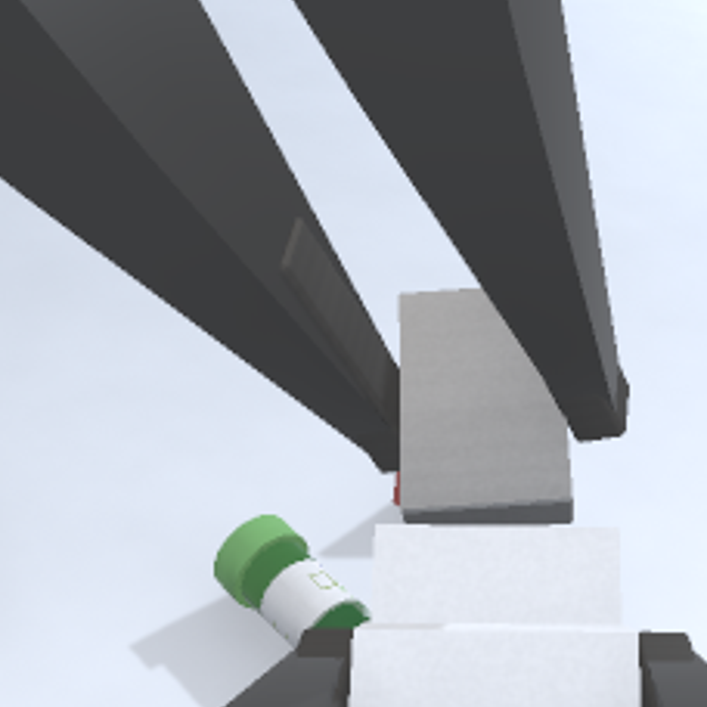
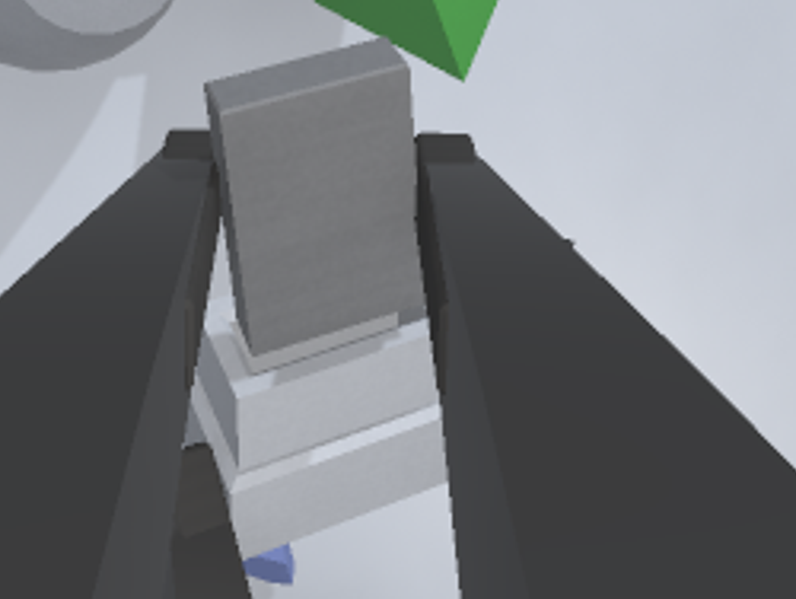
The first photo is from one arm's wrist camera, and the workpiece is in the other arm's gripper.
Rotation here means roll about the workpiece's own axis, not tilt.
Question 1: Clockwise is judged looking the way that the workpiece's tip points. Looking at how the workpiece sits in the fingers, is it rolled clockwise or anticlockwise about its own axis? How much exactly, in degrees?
Anticlockwise, 19.5°
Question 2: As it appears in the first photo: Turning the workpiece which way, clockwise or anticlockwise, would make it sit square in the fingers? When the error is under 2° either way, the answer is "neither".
Anticlockwise
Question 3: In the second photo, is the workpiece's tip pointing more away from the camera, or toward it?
Away
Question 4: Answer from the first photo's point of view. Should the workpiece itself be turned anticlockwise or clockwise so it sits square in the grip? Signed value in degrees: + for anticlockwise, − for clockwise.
19.5
